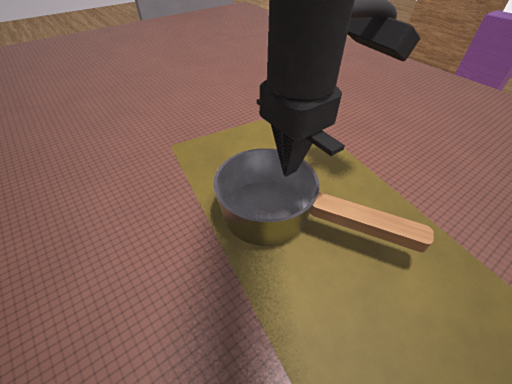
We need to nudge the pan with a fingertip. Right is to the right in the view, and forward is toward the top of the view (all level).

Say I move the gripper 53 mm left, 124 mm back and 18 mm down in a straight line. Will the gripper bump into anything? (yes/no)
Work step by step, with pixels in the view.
Path of the gripper's tip: (289, 173) to (240, 283)
Height above the table: 41 mm to 24 mm
After 69 mm, a finger hits the pan at (264, 219).
Answer: yes
